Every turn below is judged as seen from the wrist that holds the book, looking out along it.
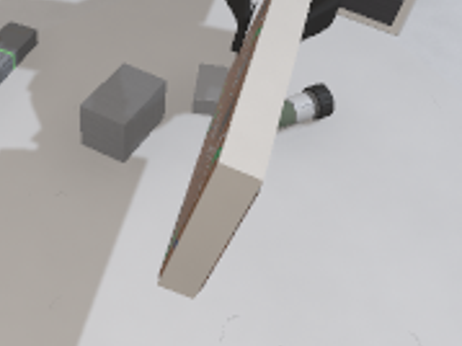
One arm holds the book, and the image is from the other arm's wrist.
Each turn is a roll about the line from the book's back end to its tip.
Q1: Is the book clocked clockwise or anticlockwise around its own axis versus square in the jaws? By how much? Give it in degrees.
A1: anticlockwise, 6 degrees
